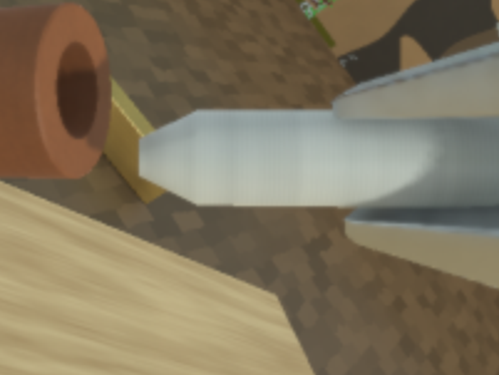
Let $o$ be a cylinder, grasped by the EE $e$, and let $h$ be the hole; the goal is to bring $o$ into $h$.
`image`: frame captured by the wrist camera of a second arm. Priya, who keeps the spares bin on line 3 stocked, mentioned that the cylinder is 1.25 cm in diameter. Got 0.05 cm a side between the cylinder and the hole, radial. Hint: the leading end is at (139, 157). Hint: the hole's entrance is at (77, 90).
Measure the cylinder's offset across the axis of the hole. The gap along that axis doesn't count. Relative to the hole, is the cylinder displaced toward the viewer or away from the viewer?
Away from the viewer
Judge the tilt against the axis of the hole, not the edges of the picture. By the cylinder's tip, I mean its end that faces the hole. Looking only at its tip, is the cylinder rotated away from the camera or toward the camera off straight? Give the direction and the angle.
Toward the camera, 20°
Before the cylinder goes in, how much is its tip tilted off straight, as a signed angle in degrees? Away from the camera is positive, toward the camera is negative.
-20°
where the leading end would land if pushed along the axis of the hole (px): (83, 157)
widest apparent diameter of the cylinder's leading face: 37 px
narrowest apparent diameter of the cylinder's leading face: 1 px
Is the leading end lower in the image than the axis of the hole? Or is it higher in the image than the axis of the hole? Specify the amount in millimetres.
lower, 9.2 mm
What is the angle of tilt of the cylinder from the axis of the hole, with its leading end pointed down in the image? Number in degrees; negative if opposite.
-1
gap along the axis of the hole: 8.2 mm
